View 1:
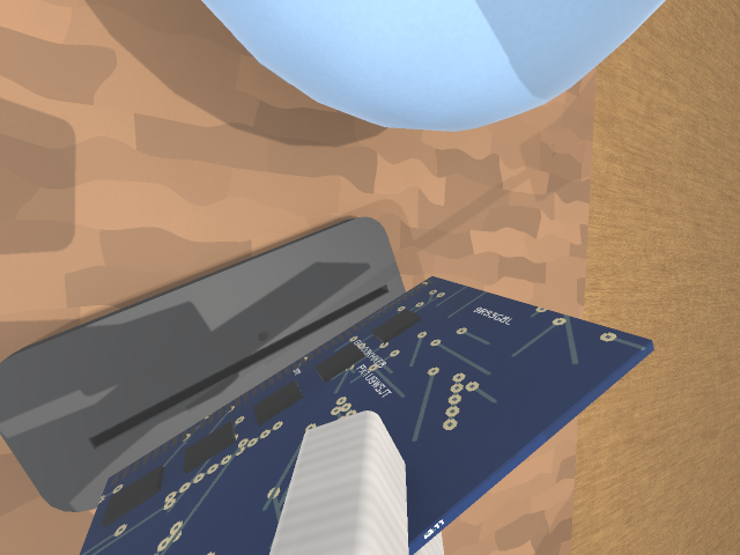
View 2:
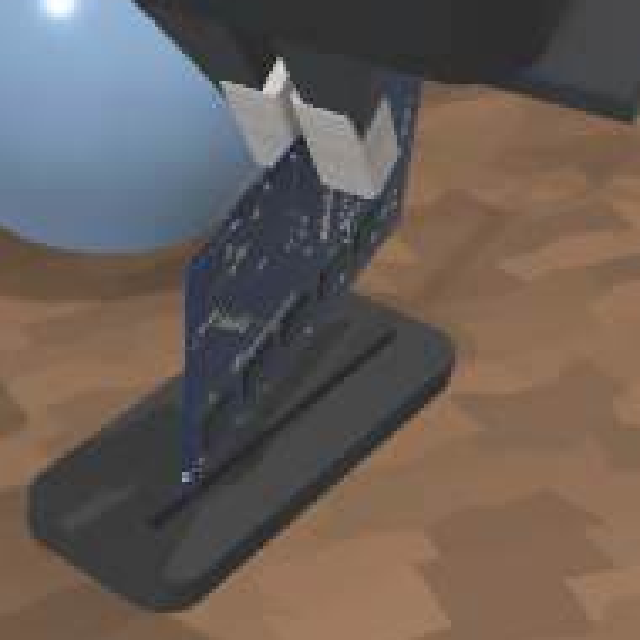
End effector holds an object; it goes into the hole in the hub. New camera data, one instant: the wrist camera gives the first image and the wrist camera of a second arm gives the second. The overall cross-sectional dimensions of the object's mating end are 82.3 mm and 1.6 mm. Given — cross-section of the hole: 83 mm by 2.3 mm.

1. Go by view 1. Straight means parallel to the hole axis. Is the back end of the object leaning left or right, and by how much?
Left, 8.8°
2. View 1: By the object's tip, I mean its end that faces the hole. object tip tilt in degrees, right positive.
8.8
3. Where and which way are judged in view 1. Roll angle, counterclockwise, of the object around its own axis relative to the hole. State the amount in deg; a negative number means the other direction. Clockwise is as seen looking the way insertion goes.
7.6
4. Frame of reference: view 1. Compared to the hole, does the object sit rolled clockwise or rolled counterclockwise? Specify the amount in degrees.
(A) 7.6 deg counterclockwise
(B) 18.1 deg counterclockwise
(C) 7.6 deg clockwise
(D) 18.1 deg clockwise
A
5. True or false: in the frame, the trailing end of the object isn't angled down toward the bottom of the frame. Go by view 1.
False
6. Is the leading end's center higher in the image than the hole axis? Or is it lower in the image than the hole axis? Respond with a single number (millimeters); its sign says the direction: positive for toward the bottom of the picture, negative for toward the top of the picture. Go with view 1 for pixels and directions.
0
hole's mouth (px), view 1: [268, 351]
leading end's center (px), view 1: [291, 367]
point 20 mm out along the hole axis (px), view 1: [294, 369]
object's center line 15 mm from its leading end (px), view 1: [306, 395]
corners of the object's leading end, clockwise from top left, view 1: [118, 471], [425, 279], [428, 284], [122, 477]
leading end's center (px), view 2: [298, 349]
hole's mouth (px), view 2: [284, 419]
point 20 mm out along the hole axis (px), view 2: [299, 336]
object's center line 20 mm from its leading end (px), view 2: [306, 270]
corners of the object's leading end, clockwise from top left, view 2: [388, 225], [395, 228], [195, 491], [187, 487]
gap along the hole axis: 17 mm
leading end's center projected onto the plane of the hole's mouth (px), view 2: [286, 419]
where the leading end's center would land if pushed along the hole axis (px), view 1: [269, 351]
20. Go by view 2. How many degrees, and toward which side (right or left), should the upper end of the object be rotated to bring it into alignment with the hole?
2.7° to the right
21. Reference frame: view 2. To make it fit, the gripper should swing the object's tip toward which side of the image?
Left
